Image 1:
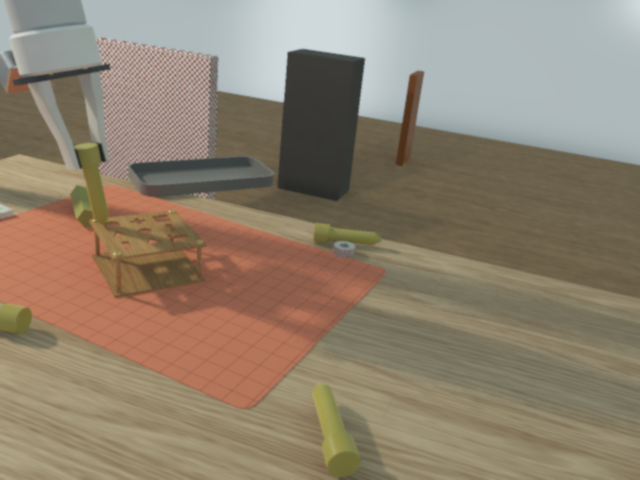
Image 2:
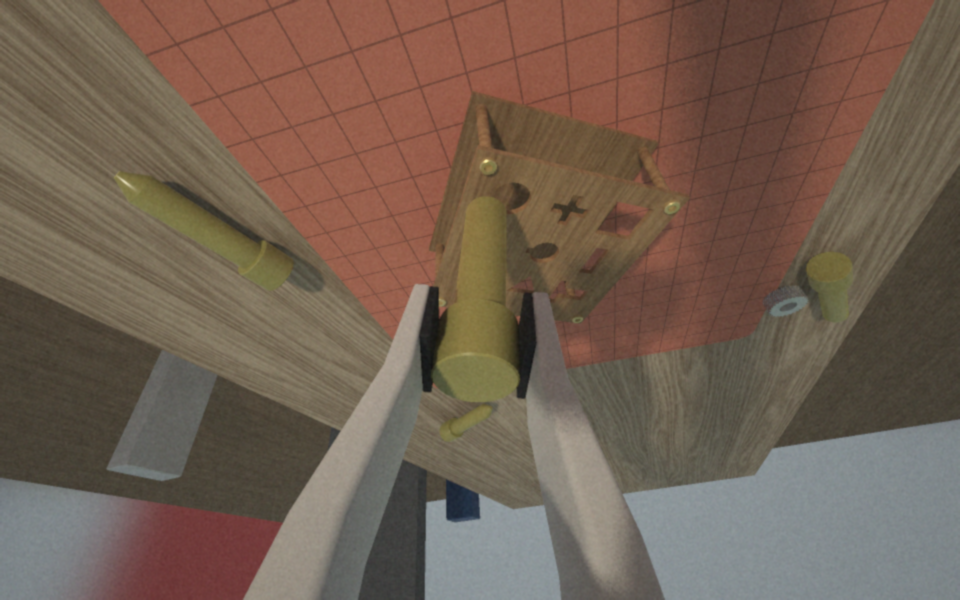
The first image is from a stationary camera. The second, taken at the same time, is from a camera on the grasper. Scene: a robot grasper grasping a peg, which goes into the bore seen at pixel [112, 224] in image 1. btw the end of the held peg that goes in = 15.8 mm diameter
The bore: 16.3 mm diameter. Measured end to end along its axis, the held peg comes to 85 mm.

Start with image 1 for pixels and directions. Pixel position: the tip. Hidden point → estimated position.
(103, 224)
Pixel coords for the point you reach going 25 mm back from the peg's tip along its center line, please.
(98, 202)
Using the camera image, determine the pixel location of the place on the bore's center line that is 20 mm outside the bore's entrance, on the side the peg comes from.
(111, 206)
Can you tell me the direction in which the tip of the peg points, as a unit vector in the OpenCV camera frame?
[0.06, 0.91, 0.41]
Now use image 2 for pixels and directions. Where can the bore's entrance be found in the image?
(511, 199)
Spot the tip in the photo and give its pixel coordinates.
(487, 200)
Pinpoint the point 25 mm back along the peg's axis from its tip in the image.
(484, 238)
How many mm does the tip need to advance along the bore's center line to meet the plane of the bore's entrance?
1.7 mm
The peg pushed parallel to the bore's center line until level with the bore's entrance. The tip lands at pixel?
(486, 197)
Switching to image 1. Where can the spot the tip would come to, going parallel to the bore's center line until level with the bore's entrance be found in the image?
(103, 225)
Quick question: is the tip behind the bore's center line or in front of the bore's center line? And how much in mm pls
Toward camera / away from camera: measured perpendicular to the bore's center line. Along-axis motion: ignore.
3.9 mm in front
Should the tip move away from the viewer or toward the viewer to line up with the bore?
Away
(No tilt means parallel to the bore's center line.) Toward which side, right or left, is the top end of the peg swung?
left
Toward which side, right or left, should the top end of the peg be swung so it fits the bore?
right
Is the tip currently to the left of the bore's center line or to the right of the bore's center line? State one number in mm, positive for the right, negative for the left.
-9.3
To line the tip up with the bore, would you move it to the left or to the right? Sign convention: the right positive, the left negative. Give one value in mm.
9.3
